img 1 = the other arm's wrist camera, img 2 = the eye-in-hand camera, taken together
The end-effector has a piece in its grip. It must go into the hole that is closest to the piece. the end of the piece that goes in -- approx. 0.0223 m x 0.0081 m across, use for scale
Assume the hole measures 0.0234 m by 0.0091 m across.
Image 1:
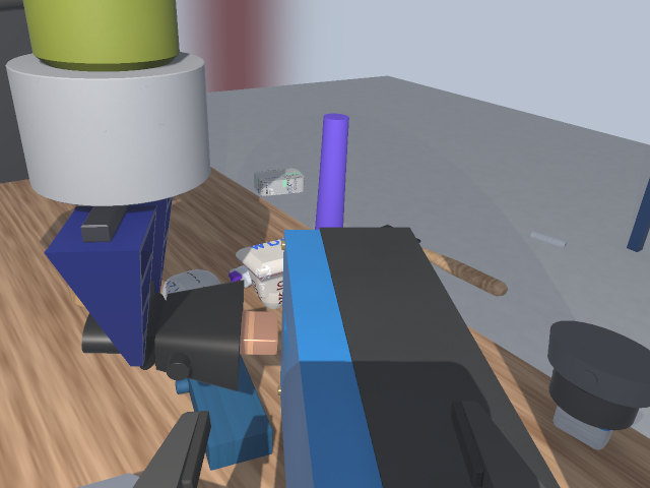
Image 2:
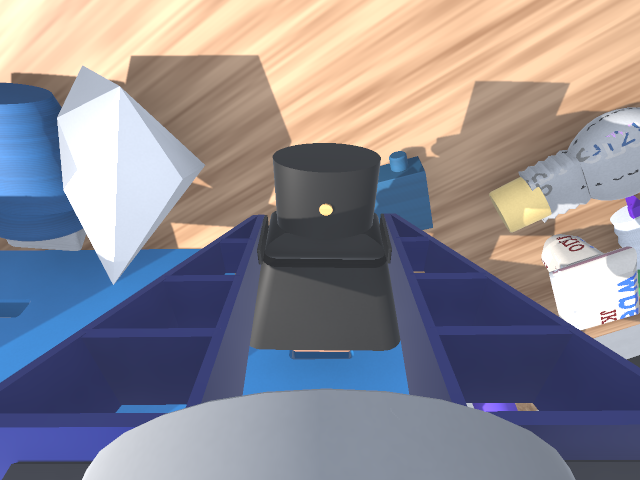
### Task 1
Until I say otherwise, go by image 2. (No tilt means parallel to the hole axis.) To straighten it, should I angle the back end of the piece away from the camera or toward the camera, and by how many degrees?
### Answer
Away from the camera, 2 degrees

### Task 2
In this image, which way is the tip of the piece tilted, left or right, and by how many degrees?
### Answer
Left, 2 degrees

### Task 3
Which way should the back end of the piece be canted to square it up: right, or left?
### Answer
It should be canted left.

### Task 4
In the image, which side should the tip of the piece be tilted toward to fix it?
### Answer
Right

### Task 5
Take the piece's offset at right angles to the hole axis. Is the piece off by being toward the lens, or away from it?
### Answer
Toward the lens, 1.2 mm.
